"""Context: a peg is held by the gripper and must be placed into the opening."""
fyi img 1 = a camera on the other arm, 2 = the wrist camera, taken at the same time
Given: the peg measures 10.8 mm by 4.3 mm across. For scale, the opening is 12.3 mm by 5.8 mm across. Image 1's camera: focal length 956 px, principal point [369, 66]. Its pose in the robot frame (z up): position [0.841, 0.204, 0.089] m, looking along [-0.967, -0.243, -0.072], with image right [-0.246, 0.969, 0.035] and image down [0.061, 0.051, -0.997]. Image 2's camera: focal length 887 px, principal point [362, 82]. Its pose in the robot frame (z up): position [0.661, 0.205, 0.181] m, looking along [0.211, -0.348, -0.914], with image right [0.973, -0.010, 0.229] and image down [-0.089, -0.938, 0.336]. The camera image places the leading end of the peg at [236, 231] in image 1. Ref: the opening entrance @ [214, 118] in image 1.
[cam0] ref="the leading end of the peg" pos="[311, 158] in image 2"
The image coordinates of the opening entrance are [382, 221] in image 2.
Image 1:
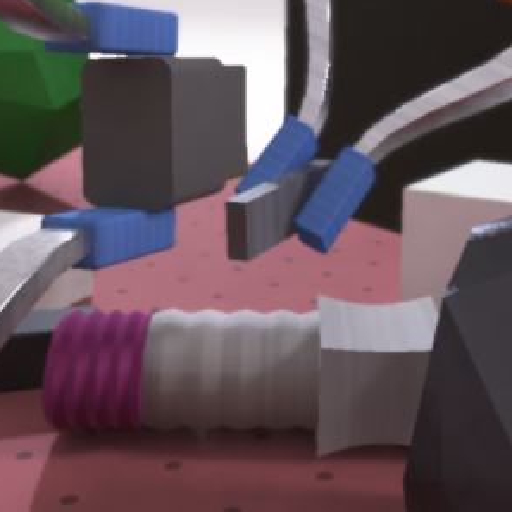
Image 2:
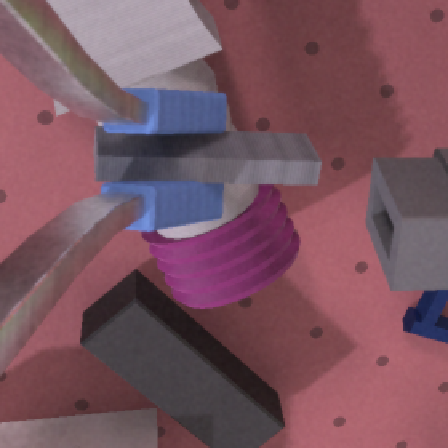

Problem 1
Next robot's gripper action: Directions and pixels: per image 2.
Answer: Tilt the peg's rear end 7° away from the camera, pivoting on its tip. Shift the peg 10.0 mm down in the image and 18.1 mm toward the camera. Then slide it straight in.
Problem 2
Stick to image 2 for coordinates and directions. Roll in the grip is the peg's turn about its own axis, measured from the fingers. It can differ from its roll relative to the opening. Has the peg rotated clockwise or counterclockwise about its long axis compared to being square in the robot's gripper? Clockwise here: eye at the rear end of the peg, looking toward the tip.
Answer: clockwise
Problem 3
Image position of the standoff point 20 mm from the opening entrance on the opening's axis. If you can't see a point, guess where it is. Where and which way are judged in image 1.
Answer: [267, 110]
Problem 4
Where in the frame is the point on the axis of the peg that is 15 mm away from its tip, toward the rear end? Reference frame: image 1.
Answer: [278, 209]
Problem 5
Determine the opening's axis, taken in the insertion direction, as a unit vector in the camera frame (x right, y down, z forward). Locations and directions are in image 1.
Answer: [-0.34, 0.03, -0.94]
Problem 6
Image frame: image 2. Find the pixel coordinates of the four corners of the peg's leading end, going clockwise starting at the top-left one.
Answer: [306, 133], [321, 161], [317, 184], [302, 155]
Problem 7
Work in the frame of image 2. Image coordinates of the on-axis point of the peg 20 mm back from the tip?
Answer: [192, 155]
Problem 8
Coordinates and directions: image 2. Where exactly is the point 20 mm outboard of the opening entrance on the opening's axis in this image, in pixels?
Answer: [247, 223]
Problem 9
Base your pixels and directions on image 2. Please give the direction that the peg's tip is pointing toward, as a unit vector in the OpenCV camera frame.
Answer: [0.94, 0.05, 0.33]
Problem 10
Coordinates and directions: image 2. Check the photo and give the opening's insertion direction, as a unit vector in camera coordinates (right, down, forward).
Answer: [0.97, 0.02, 0.22]
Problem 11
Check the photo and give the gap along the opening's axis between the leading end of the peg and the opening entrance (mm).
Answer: 7.6 mm
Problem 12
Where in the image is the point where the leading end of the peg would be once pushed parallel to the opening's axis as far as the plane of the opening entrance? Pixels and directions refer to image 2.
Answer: [355, 158]
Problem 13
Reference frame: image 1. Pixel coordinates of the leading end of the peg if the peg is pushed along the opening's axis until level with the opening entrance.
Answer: [215, 239]
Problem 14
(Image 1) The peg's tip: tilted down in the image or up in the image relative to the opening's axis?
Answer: down
